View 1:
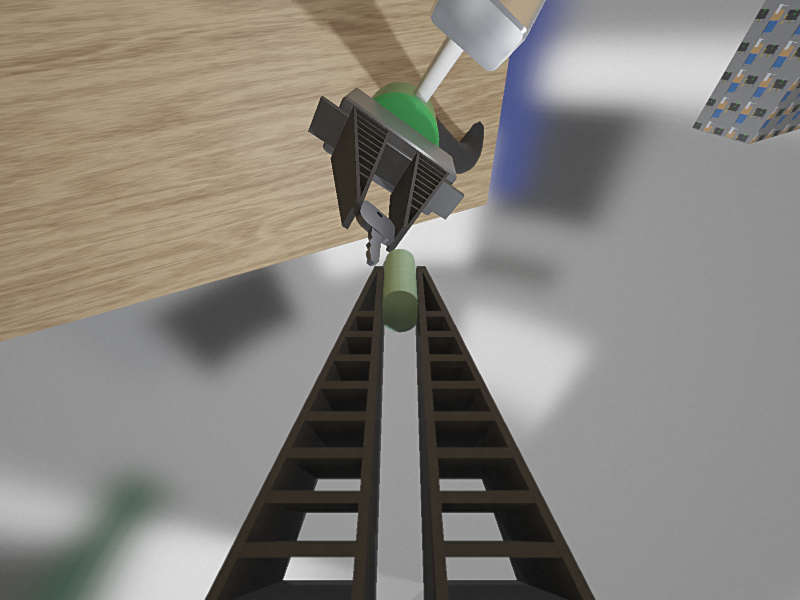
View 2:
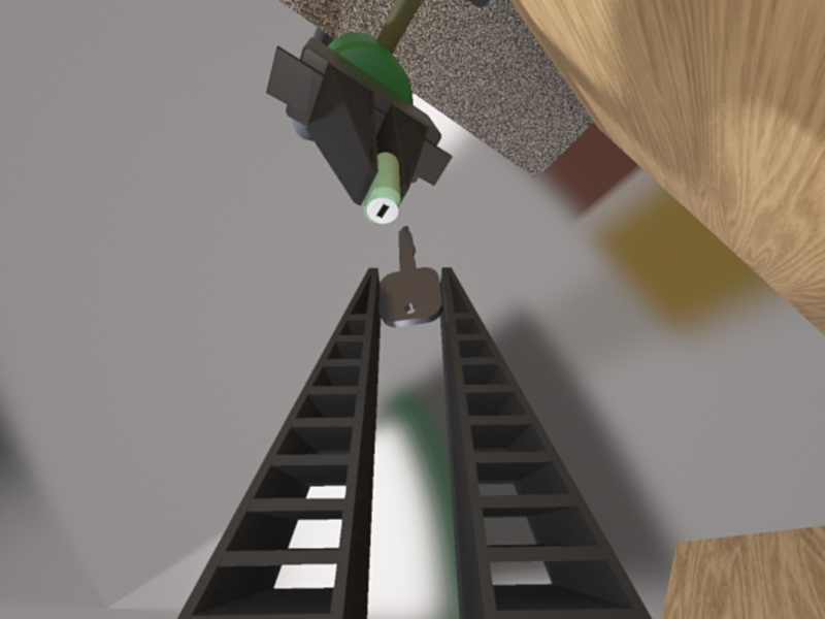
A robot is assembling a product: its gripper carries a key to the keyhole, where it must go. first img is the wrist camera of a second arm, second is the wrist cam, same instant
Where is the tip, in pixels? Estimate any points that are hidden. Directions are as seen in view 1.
(370, 263)

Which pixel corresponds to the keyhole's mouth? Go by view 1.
(398, 267)

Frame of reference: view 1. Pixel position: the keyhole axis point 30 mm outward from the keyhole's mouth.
(398, 231)

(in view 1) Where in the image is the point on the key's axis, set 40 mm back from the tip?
(377, 218)

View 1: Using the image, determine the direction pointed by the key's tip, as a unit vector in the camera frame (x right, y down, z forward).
[-0.01, 0.65, -0.76]

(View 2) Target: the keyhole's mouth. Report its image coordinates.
(382, 211)

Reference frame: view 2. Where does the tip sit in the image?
(406, 228)

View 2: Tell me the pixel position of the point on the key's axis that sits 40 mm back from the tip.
(410, 306)

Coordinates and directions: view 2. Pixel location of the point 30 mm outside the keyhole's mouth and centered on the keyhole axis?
(382, 265)

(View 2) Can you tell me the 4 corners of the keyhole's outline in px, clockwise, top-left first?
(383, 203), (390, 206), (382, 218), (375, 215)

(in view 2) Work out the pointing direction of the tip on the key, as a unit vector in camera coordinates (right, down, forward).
[-0.05, -0.82, 0.58]

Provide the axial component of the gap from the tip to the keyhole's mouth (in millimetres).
3.7 mm

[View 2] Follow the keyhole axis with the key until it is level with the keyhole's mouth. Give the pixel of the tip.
(406, 222)

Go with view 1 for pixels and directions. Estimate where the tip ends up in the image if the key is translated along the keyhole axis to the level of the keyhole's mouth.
(369, 268)

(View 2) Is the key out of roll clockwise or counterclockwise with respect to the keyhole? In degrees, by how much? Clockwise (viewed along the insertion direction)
Clockwise, 47 degrees

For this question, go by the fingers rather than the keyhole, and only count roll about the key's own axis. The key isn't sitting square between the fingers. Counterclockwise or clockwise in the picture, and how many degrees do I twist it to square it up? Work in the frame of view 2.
Clockwise, 11°

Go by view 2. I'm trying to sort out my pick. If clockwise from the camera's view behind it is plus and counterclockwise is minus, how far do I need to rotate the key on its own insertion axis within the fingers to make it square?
11°

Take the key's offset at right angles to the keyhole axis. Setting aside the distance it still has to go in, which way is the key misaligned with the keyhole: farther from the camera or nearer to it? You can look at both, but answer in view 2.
Farther

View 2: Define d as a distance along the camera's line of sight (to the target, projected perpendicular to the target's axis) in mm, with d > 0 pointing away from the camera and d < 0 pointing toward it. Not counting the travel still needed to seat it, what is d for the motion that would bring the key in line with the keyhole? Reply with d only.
-6.0

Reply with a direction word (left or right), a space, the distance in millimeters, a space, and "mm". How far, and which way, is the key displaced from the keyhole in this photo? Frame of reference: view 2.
right 9.6 mm

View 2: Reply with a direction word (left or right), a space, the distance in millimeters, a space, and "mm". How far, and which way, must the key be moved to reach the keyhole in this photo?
left 9.6 mm
